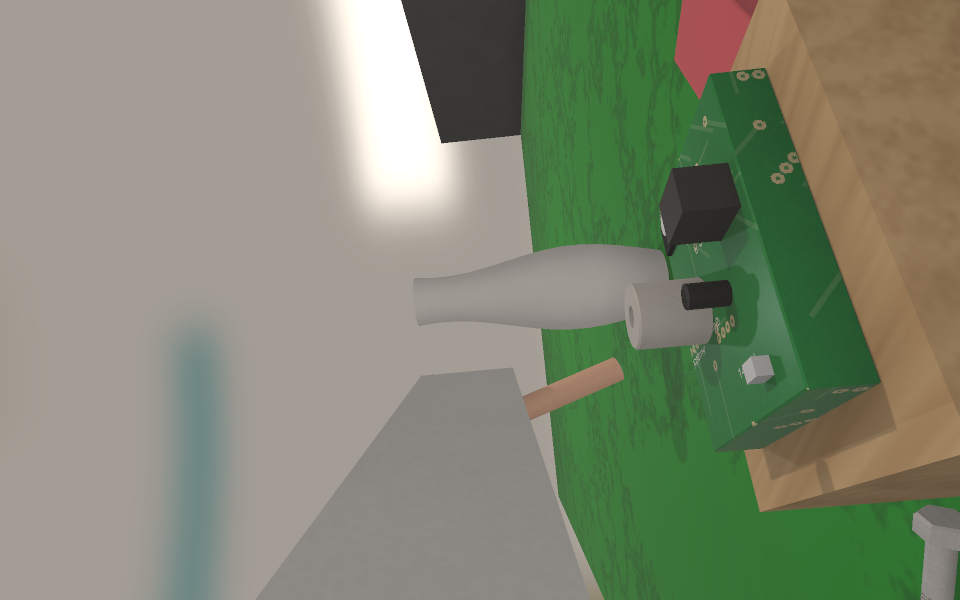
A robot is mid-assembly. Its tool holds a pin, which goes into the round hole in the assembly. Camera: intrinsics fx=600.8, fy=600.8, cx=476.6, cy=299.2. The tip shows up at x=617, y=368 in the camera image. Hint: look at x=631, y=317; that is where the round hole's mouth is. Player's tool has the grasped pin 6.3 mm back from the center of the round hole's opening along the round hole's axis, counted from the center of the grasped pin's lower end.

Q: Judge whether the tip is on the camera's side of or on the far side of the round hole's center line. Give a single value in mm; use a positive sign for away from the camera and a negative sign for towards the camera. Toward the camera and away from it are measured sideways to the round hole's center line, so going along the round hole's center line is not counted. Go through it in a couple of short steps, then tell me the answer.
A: Tip at x=617, y=368, round hole at x=631, y=317
Gap along the axis ≈ 6.3 mm
Pushed straight in, it lands at x=655, y=365
Its miss has a component of 18.2 px towards the camera
Scale that way ≈ 1.26 px/mm
Offset = 18.2 / 1.26 = 14.4 mm
Final answer: -14.4
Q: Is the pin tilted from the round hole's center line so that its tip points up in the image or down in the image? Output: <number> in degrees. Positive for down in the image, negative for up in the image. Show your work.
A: Tip at x=617, y=368
10 mm back along its center line: x=563, y=392
If it were straight, that would be at x=557, y=374
The difference has a component of 18.0 px down in the image
At about 6.09 px/mm, that's 18.0 / 6.09 = 3.0 mm
Its back end leans asin(3.0 / 10) = 17° that way, so its tip points up in the image
Final answer: -17
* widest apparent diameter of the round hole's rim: 22 px
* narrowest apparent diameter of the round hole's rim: 5 px
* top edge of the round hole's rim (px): x=630, y=305
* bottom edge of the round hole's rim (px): x=632, y=328
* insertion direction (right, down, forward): [0.99, -0.09, -0.04]
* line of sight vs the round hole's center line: 78 degrees
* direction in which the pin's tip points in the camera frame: [0.92, -0.37, 0.13]
